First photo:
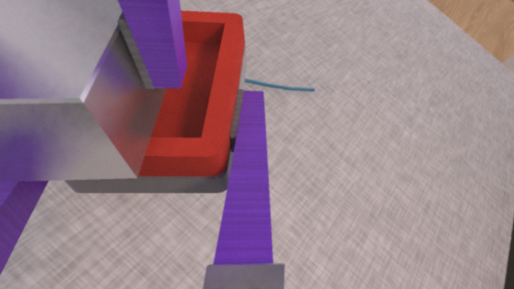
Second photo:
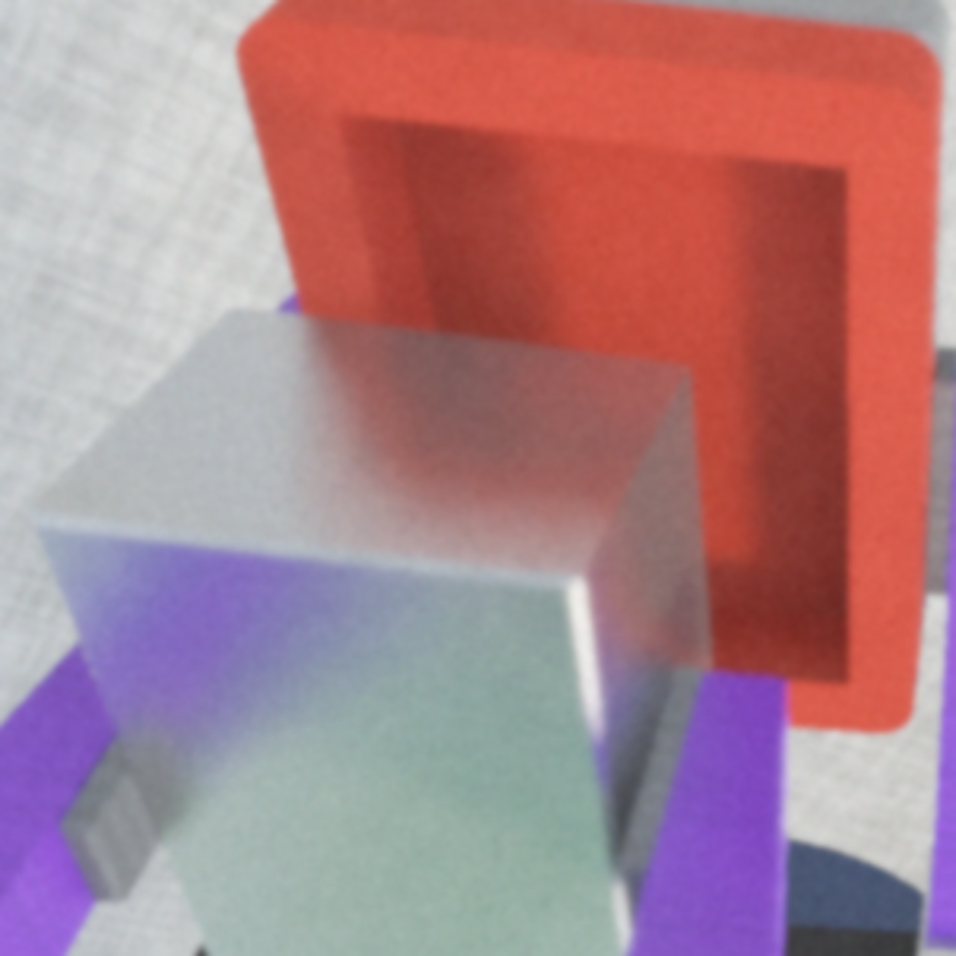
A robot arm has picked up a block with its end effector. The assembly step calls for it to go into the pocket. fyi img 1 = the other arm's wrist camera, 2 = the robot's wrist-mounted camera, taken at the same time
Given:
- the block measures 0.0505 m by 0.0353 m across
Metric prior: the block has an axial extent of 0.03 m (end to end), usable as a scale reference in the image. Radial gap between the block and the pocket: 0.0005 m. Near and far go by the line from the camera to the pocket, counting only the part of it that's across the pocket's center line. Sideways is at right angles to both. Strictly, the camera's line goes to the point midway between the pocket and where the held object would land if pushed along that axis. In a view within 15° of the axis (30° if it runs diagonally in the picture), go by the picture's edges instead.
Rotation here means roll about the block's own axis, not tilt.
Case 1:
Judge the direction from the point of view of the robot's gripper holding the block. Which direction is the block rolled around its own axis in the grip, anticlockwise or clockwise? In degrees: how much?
0°
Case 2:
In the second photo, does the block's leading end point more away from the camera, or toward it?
away
